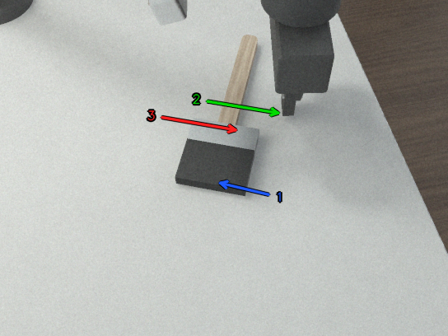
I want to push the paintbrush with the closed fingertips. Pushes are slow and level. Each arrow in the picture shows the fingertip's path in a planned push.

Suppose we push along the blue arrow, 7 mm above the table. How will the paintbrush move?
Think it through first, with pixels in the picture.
The push goes from (268, 194) to (220, 183).
In the picture, it goes mostly left.
The center of mass is at (226, 128).
The push's line passes below the center of mass.
Pushing left, below the center of mass, turns it clockwise.
Answer: It slides, and turns clockwise by about 15° (seen from above).
